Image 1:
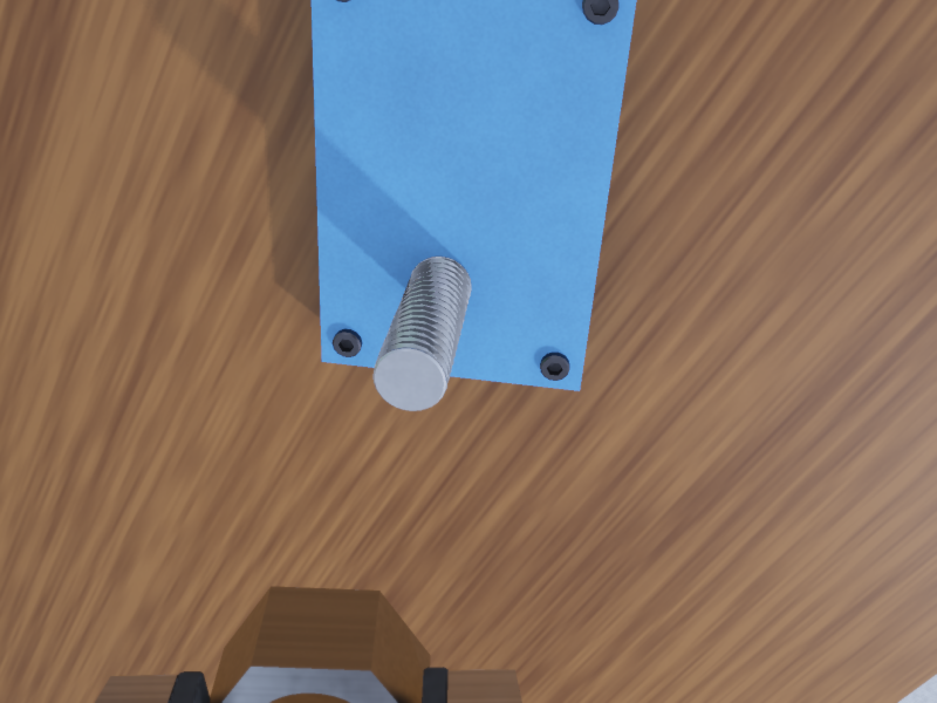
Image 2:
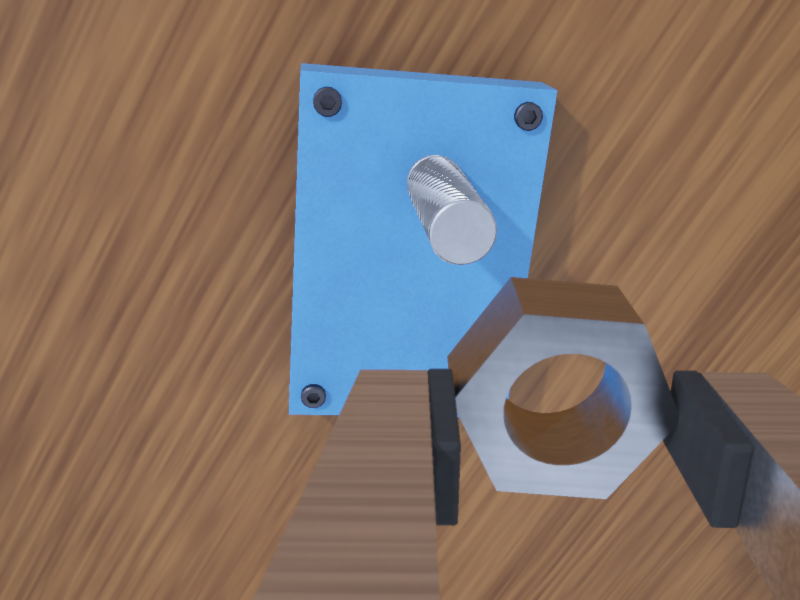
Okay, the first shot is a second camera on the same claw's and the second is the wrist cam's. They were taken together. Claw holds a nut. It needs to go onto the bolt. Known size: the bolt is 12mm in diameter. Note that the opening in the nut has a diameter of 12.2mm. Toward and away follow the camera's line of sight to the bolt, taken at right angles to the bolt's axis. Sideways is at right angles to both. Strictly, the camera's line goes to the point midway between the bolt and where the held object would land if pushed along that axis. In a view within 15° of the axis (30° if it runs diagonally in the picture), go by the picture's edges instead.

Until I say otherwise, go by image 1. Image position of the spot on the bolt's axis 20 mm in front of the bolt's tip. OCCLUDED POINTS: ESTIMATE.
(383,460)

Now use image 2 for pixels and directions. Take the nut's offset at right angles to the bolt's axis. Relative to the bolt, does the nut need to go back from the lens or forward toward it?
Back from the lens, 1.9 mm.

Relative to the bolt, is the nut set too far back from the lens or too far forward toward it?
Too far forward toward the lens, 1.9 mm.

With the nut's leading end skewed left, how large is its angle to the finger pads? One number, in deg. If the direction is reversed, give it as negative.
0

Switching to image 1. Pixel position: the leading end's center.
(328,649)

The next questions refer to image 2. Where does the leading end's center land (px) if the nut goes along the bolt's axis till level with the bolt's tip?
(464,221)

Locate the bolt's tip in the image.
(463,233)

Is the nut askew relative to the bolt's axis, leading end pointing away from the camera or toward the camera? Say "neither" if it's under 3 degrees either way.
away

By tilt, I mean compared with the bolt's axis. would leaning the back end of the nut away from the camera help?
yes

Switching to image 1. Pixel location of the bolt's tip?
(409,381)

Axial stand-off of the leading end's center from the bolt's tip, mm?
50.7 mm

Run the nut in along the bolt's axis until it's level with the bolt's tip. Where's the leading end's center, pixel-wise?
(409,393)

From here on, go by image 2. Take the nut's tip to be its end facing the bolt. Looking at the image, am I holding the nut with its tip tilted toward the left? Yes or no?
No

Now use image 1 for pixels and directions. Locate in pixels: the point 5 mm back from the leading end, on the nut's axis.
(321,688)

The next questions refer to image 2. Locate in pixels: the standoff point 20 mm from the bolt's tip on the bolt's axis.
(488,277)

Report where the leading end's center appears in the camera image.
(549,363)

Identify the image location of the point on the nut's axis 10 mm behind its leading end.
(566,410)
